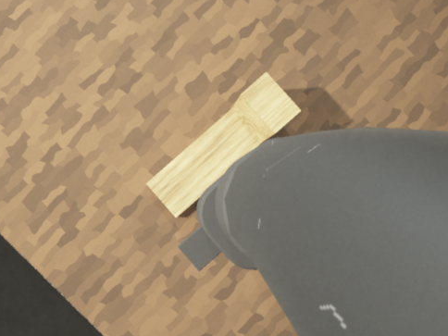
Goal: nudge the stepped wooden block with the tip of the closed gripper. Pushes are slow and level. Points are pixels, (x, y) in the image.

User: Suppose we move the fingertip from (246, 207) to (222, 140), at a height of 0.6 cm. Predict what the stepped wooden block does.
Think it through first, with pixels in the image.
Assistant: In the image, it goes mostly up.
The center of mass is at (237, 133).
The push's line passes left of the center of mass.
Pushing up, left of the center of mass, turns it clockwise.
Answer: It slides, and turns clockwise by about 15° (seen from above).
